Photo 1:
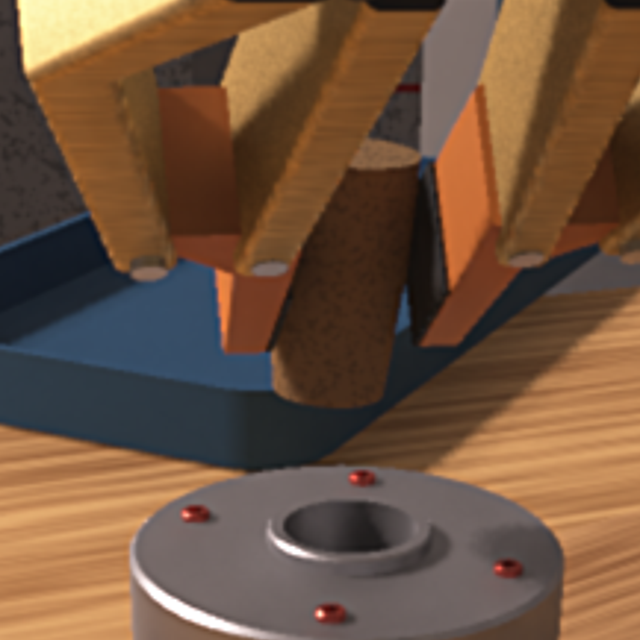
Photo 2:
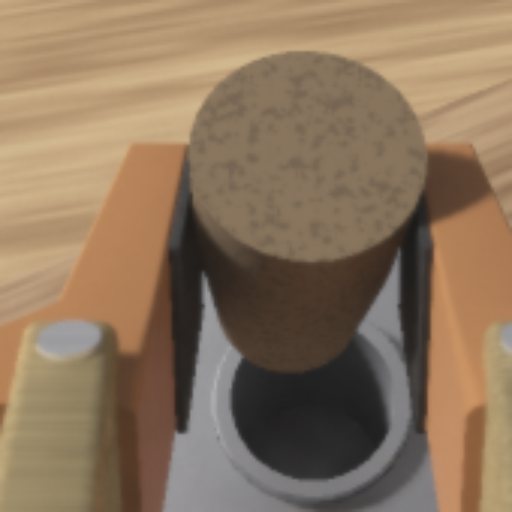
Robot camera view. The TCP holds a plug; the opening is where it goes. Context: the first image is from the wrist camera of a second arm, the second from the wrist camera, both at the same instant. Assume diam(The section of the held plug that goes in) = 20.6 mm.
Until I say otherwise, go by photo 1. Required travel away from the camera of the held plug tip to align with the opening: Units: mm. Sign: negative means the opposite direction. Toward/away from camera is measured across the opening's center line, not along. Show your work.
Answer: Photo 1: leading end at [328, 389], opening at [350, 525]
Photo 2: leading end at [288, 301], opening at [312, 396]
Let g be the gap along the axis, d the offset away from photo 1's camera, and s the offset to the right in photo 1
s ≈ -3.7 mm
In photo 1 it looks 20.7 mm out along the axis: 0.92 g + 0.4 d = 20.7
In photo 2 it looks 10.5 mm out along the axis: 0.31 g + 0.94 d - 0.16 s = 10.5
Solving: g = 20.9 mm, d = 3.6 mm
Answer: -3.6
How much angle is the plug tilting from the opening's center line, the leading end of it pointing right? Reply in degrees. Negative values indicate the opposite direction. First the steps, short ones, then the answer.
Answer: Leading end at [328, 389]
30 mm back along its center line: [342, 192]
If it were straight, that would be at [330, 192]
The difference has a component of 11.7 px right
At about 6.93 px/mm, that's 11.7 / 6.93 = 1.7 mm
Its tail end leans asin(1.7 / 30) = 3° that way, so its leading end points left
Answer: -3
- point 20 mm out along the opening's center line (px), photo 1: [352, 404]
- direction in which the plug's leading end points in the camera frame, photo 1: [-0.08, 0.90, 0.44]
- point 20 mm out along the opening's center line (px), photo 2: [314, 340]
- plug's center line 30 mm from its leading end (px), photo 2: [304, 181]
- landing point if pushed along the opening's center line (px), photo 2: [290, 364]
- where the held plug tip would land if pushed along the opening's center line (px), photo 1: [326, 516]
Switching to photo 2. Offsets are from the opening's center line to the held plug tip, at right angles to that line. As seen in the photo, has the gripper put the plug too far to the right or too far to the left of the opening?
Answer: It has put it too far to the left.
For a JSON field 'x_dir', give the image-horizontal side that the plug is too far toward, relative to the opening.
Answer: left
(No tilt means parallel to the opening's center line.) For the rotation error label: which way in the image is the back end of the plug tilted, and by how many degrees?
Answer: Right, 3°
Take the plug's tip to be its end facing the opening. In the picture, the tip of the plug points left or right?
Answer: left
